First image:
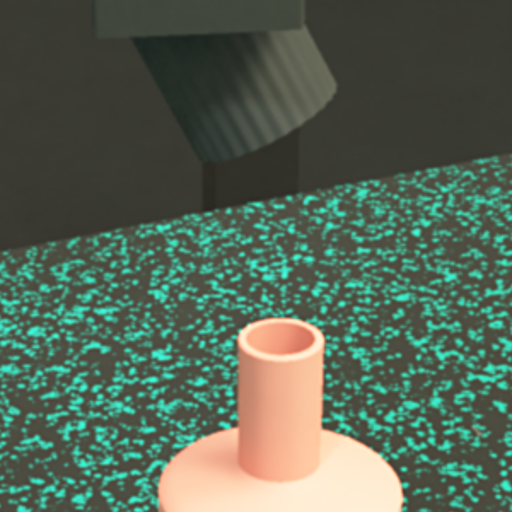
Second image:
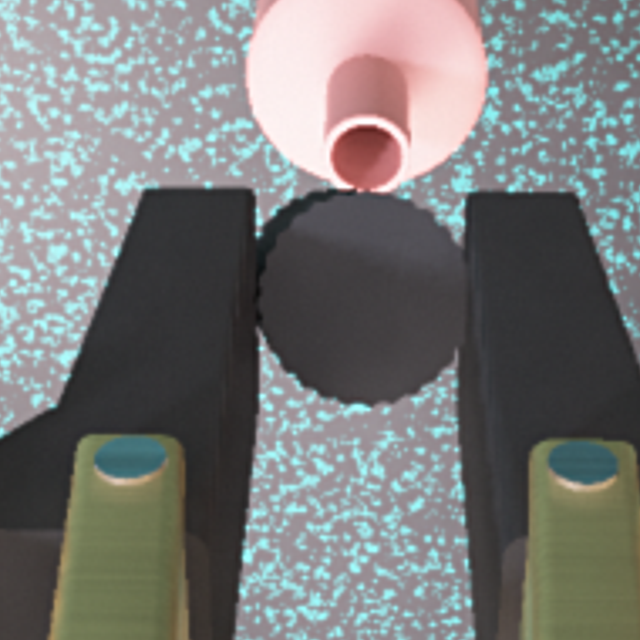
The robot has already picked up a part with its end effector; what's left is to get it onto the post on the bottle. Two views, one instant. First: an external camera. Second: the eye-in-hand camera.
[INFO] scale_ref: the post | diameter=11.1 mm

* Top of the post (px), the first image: (280, 338)
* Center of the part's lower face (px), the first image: (266, 121)
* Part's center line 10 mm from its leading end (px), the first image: (229, 53)
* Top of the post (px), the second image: (366, 157)
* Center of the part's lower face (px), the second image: (335, 277)
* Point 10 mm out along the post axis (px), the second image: (366, 194)
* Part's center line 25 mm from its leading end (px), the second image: (361, 295)
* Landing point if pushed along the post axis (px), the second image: (340, 140)
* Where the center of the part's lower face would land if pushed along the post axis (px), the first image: (263, 350)
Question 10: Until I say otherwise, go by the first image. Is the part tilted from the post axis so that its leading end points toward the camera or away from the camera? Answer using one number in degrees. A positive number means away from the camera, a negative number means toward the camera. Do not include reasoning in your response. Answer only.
-6
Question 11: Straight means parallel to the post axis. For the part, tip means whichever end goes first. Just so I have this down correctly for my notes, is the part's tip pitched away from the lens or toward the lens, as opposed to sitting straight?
Toward
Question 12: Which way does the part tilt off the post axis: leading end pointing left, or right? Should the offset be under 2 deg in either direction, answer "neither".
Right
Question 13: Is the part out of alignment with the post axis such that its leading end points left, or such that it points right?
Right
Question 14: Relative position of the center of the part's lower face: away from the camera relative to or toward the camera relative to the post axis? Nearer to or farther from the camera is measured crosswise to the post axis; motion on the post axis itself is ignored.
Toward
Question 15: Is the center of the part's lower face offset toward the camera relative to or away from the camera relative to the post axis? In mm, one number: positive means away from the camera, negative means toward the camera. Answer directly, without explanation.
-3.3
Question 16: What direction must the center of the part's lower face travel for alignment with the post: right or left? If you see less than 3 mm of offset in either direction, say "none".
none
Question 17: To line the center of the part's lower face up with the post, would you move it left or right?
Right
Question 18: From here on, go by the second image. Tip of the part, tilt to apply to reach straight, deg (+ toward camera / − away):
27°
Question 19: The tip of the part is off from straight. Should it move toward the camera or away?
toward
